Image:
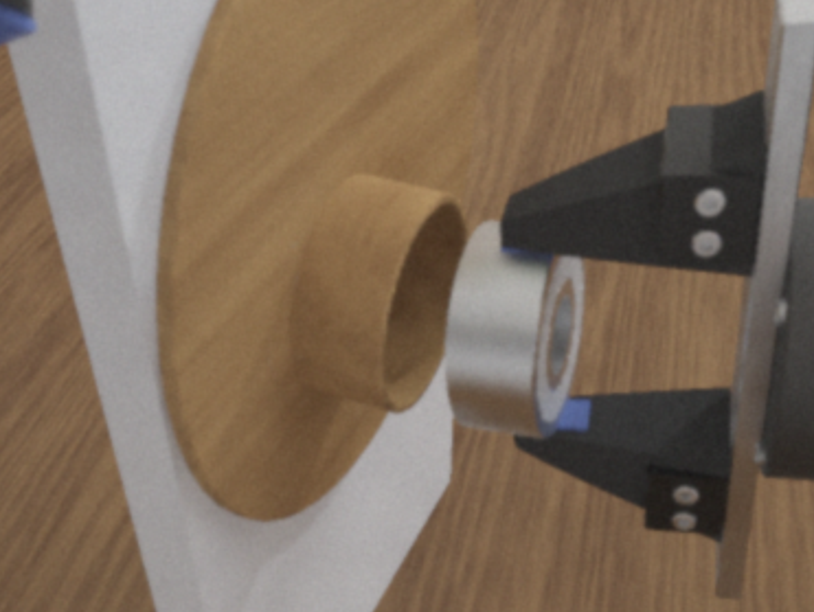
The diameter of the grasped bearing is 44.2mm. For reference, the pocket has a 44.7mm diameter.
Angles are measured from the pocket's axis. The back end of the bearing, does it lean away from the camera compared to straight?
No
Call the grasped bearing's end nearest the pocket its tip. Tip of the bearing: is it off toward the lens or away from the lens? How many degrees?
Away from the lens, 2°
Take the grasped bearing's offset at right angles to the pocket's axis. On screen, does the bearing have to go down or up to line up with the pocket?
Up
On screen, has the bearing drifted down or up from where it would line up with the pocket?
Down
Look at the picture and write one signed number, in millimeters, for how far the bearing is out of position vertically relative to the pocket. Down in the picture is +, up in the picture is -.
+0.9 mm
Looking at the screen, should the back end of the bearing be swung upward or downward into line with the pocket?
downward
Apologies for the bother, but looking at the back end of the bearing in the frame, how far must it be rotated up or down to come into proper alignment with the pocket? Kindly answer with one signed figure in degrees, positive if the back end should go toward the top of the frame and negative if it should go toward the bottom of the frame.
-8°
